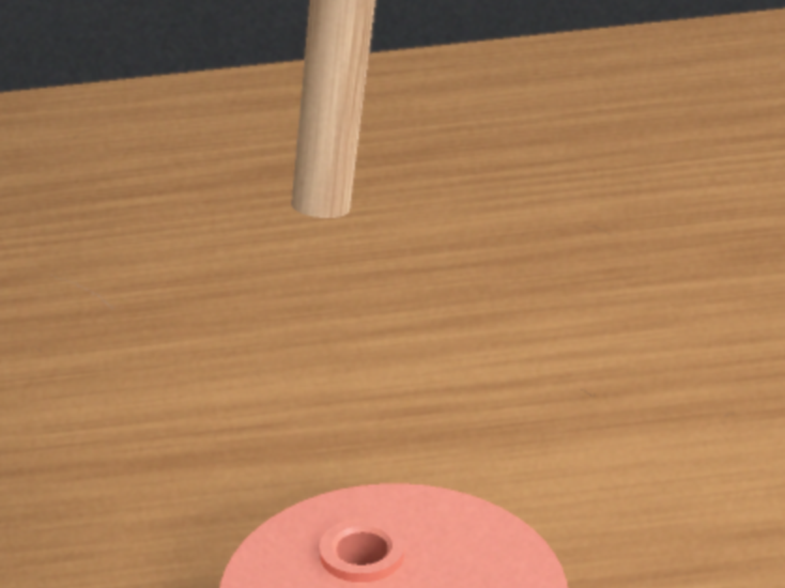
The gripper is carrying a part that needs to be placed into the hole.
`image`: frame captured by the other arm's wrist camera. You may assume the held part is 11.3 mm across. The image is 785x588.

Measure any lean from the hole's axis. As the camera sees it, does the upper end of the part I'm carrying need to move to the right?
No

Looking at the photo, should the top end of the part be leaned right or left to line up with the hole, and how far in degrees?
Left, 8°

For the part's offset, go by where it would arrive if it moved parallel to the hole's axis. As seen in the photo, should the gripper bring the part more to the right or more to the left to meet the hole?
It should bring it more to the right.

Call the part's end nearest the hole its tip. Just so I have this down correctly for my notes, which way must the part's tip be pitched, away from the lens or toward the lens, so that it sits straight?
Away

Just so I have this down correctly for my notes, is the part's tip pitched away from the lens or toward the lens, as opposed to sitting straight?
Toward
